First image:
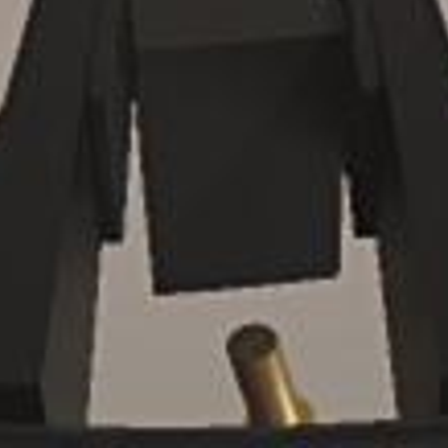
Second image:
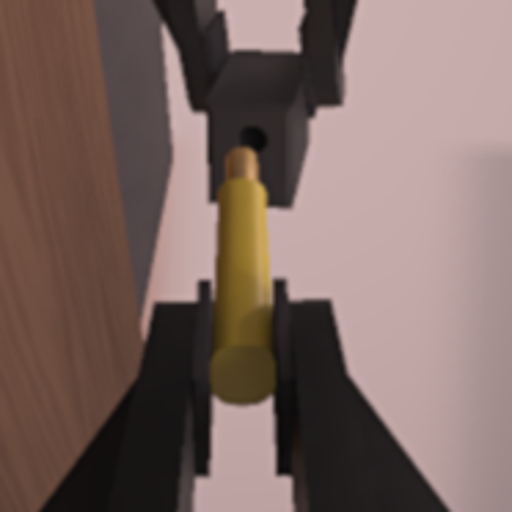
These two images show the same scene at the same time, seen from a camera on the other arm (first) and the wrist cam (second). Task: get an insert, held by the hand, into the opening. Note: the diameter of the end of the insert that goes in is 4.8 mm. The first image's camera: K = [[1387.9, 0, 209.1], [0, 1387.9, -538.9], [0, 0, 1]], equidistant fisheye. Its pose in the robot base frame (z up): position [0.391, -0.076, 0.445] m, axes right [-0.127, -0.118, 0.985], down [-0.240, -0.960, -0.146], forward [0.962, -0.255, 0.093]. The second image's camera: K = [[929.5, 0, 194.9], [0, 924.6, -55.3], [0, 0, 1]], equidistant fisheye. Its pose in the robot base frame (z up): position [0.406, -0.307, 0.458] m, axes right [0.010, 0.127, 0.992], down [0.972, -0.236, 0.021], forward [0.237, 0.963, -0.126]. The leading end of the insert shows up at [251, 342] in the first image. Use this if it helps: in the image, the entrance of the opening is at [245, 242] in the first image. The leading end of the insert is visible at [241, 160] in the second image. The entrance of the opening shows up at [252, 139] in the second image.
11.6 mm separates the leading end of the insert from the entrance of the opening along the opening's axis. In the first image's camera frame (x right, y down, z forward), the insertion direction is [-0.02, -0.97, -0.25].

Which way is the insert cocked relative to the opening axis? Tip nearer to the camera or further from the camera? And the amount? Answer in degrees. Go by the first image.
1 degree nearer

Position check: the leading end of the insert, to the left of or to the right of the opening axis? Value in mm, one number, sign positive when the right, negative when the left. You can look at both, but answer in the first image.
0

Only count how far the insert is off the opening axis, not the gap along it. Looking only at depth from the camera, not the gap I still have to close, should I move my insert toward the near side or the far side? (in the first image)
Toward the far side.

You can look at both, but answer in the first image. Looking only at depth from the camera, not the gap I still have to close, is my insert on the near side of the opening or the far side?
It's on the near side.

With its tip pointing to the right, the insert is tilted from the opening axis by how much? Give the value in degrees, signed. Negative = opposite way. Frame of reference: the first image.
-10
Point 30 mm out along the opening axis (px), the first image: [248, 440]
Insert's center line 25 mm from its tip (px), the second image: [242, 241]
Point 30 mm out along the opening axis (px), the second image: [216, 229]
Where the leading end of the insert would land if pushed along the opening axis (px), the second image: [253, 129]
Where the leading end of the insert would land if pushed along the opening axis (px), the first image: [250, 258]

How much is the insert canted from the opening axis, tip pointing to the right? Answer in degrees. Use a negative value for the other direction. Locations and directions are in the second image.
-10

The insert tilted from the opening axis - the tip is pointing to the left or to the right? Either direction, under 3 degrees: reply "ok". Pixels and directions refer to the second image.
Left
